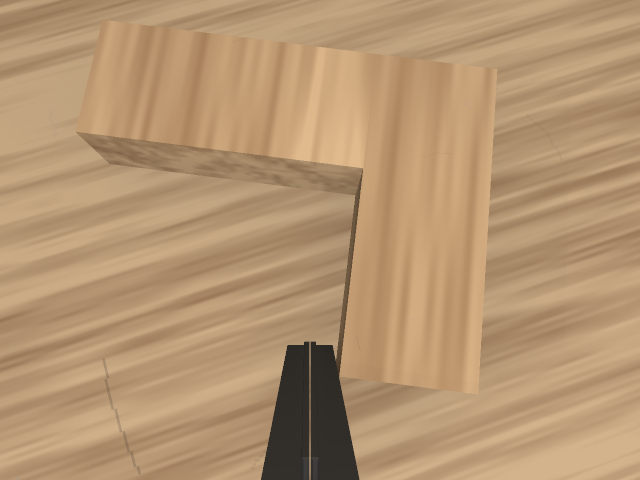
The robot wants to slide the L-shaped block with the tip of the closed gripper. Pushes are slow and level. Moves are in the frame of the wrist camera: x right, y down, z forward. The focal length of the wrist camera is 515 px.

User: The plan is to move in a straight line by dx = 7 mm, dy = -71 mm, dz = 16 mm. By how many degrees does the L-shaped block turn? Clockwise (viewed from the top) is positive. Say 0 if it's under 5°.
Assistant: 0

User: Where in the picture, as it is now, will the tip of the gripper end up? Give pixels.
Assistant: [337, 77]
